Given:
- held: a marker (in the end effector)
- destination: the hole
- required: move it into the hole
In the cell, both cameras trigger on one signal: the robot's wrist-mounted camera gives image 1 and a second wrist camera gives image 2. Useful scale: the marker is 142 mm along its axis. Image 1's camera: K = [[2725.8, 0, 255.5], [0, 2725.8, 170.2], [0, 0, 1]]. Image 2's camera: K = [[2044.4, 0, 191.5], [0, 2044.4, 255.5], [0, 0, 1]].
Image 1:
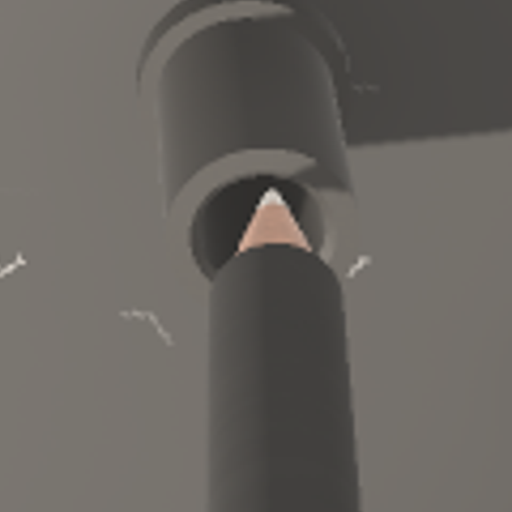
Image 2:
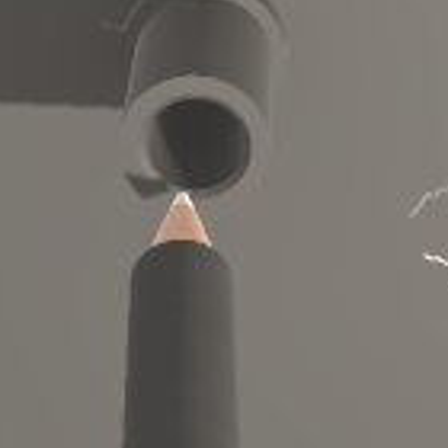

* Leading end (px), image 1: (272, 195)
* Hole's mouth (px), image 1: (263, 236)
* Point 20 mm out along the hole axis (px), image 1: (276, 341)
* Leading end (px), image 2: (182, 195)
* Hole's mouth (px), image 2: (194, 147)
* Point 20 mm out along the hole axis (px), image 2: (187, 215)
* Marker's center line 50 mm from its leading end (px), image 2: (181, 417)
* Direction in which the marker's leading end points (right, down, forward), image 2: [0.00, -0.49, 0.87]
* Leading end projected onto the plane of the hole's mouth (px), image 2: (182, 187)
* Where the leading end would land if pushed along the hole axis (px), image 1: (270, 184)

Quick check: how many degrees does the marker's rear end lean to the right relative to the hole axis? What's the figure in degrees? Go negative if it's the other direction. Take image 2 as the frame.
3

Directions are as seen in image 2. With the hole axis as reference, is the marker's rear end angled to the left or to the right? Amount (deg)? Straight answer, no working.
Right, 3 degrees

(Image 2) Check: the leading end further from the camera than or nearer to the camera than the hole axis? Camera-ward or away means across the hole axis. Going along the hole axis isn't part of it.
Further

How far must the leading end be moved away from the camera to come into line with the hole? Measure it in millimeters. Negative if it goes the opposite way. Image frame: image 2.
-5.7

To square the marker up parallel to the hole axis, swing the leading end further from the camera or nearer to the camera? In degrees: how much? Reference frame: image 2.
Further, 3 degrees

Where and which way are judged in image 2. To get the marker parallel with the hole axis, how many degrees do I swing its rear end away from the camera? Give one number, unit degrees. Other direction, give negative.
-3

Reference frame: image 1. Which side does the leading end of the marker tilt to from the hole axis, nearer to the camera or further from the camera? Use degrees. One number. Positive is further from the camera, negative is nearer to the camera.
3

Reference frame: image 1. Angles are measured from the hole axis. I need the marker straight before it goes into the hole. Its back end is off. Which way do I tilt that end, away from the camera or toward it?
Away from the camera.

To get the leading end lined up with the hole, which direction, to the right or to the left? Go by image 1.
Left

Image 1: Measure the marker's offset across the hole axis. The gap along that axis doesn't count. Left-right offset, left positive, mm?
-1.4 mm

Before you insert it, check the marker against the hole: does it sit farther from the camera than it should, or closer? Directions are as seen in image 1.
Closer

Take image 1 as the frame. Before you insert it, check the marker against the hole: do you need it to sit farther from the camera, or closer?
Farther
